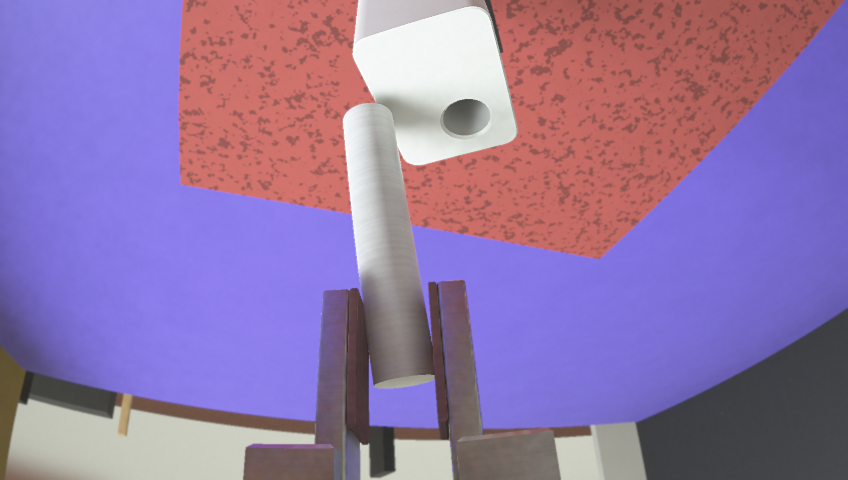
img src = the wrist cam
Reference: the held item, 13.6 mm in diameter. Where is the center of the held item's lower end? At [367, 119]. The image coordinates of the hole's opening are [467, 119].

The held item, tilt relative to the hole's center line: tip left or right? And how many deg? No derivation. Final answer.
5° left

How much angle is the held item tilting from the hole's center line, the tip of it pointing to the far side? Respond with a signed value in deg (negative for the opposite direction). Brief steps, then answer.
Tip at [367, 119]
50 mm back along its center line: [391, 291]
If it were straight, that would be at [364, 277]
The difference has a component of 20.7 px to the far side
At about 2.41 px/mm, that's 20.7 / 2.41 = 8.6 mm
Its back end leans asin(8.6 / 50) = 10° that way, so its tip points to the near side
=> -10

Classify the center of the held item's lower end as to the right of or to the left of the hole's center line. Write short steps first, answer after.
Tip at [367, 119], hole at [467, 119]
Gap along the axis ≈ 3.5 mm
Pushed straight in, it lands at [368, 111]
Its miss has a component of 98.2 px left
Scale that way ≈ 3.55 px/mm
Offset = 98.2 / 3.55 = 27.7 mm
=> left

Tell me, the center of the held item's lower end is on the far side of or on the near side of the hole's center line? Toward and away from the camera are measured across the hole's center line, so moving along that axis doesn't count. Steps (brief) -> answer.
Tip at [367, 119], hole at [467, 119]
Gap along the axis ≈ 3.5 mm
Pushed straight in, it lands at [368, 111]
Its miss has a component of 15.9 px to the near side
Scale that way ≈ 2.71 px/mm
Offset = 15.9 / 2.71 = 5.9 mm
=> near side
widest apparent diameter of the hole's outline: 48 px
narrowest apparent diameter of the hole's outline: 36 px
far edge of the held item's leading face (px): [370, 135]
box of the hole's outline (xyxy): [443, 100, 490, 137]
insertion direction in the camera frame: [-0.06, -0.81, 0.58]
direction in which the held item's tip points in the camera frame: [-0.16, -0.89, 0.43]
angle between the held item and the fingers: 14°
